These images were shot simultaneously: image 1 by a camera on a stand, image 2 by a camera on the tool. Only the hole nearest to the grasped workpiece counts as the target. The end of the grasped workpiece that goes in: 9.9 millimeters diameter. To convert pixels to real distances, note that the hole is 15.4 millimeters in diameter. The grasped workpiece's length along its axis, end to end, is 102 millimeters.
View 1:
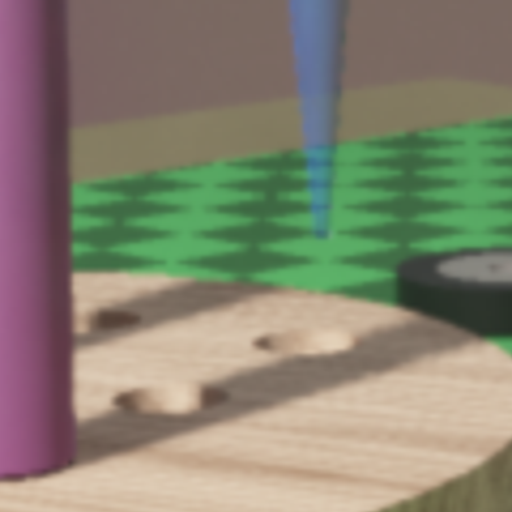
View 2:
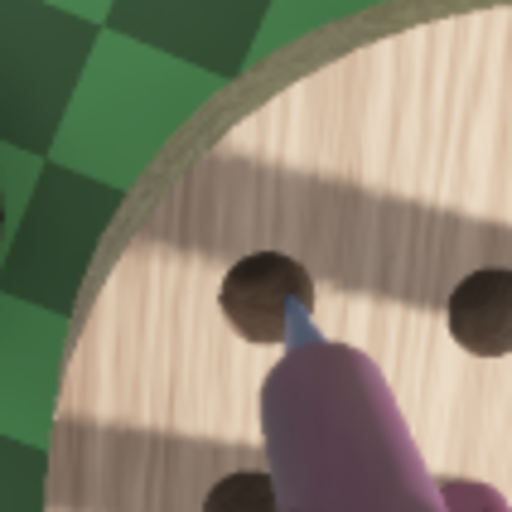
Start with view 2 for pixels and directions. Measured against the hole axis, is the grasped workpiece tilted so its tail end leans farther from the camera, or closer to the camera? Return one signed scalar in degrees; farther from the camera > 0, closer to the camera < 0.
0
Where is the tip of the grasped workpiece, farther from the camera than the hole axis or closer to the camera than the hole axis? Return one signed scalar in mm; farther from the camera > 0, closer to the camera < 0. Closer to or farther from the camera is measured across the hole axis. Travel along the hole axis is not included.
-2.7
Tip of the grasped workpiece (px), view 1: [322, 238]
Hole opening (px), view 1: [306, 341]
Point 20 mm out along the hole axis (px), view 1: [304, 203]
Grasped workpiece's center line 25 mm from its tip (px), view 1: [319, 62]
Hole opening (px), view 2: [267, 299]
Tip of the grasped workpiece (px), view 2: [291, 302]
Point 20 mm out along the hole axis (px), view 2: [278, 335]
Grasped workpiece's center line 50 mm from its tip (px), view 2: [329, 420]
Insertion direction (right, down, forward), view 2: [-0.17, -0.28, 0.95]
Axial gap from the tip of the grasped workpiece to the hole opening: 15.6 mm
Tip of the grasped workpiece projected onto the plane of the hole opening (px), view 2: [281, 276]
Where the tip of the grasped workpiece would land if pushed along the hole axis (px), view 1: [323, 346]
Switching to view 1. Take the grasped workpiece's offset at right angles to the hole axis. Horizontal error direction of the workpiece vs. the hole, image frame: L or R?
R
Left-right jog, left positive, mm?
2.4 mm
